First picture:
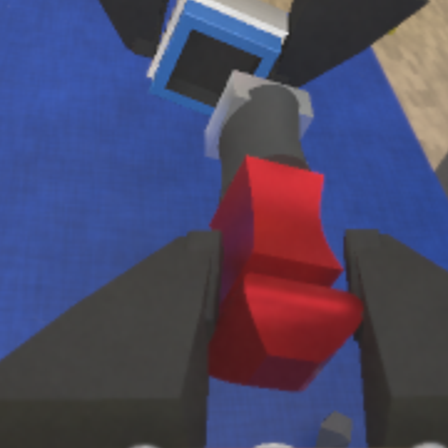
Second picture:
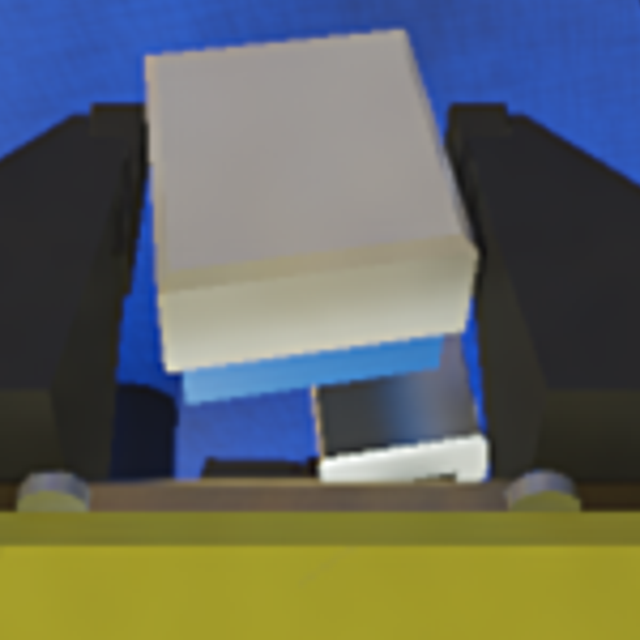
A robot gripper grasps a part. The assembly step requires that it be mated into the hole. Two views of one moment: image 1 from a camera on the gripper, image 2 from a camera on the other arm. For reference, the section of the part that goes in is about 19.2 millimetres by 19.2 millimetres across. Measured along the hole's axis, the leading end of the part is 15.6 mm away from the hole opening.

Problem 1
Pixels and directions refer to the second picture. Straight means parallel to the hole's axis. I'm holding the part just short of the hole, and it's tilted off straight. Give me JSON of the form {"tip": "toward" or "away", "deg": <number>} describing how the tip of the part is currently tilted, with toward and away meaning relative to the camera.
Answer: {"tip": "toward", "deg": 4}
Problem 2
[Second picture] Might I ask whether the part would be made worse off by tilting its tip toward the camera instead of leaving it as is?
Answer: Yes
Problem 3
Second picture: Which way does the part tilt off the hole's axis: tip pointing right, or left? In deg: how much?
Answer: 6 degrees left
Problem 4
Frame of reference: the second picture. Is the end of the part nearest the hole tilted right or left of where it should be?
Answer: left
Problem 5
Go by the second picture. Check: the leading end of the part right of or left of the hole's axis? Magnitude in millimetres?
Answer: 12 mm right
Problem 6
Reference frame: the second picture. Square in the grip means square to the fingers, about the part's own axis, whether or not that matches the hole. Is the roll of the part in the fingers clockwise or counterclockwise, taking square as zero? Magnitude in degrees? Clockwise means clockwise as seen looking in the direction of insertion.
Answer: 24 degrees clockwise
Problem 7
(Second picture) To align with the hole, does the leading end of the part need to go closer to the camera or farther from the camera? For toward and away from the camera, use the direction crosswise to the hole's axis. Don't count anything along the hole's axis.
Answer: farther
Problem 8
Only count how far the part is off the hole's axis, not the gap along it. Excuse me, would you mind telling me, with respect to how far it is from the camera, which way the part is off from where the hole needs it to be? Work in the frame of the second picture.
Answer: Too near the camera
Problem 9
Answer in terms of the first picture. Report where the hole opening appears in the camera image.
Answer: x=212, y=73
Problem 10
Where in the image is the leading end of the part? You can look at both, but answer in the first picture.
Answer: x=255, y=109
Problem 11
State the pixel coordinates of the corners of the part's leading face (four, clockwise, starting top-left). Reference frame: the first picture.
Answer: x=234, y=70, x=305, y=90, x=275, y=144, x=208, y=126
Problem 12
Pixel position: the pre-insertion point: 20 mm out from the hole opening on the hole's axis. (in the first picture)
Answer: x=205, y=116
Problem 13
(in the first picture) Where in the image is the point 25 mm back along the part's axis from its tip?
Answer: x=263, y=182
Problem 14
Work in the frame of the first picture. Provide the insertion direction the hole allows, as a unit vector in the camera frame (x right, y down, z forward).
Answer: [0.00, -0.55, 0.83]
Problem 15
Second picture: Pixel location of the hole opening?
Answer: x=295, y=275
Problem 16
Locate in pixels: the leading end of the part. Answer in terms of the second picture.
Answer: x=388, y=371
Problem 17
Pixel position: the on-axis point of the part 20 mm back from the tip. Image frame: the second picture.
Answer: x=396, y=443
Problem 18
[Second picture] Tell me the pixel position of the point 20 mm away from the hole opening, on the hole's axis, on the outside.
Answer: x=294, y=369
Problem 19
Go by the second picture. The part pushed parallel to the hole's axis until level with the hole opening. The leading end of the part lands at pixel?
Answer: x=396, y=297
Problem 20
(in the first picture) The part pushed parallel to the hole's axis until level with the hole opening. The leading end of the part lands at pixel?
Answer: x=257, y=75
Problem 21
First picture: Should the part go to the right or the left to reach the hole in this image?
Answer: The left
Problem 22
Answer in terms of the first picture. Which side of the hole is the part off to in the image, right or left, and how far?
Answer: Right, 12 mm
